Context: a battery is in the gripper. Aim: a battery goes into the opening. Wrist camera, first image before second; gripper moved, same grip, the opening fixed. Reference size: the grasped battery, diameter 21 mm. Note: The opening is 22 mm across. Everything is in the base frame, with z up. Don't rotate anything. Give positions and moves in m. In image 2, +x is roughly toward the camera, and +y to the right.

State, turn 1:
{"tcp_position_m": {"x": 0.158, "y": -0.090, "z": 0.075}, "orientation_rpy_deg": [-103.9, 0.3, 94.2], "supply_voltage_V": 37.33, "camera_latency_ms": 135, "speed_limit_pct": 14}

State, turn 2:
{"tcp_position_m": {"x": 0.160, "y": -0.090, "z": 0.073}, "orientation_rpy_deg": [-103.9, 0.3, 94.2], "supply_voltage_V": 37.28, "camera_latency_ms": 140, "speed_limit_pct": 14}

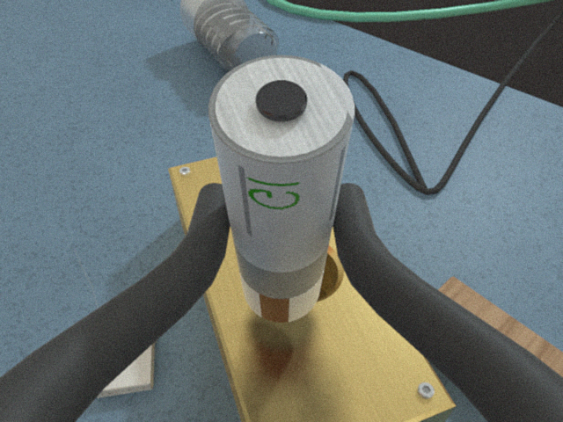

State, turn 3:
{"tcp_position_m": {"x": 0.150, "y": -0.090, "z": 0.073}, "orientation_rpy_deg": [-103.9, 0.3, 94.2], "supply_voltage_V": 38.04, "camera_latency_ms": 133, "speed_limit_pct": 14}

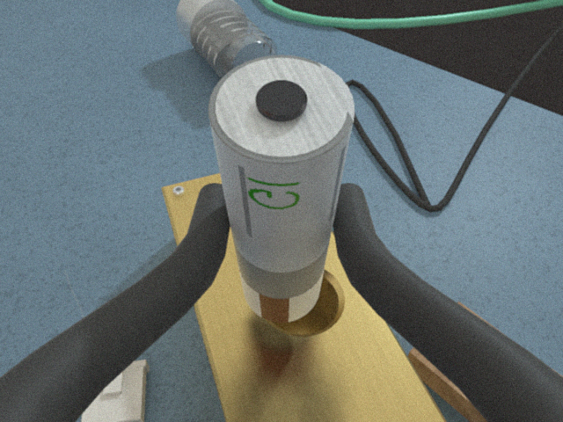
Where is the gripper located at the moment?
{"x": 0.150, "y": -0.090, "z": 0.073}
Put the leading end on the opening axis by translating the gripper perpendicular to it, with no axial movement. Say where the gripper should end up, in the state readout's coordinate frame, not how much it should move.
{"x": 0.147, "y": -0.084, "z": 0.073}
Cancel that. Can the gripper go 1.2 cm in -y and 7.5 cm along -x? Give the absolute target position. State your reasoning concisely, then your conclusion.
Now at {"x": 0.150, "y": -0.090, "z": 0.073}
Move by {"x": -0.075, "y": -0.012, "z": 0.000}
x: 0.150 - 0.075 = 0.075
y: -0.090 - 0.012 = -0.102
z: 0.073 + 0.000 = 0.073
=> {"x": 0.075, "y": -0.102, "z": 0.073}
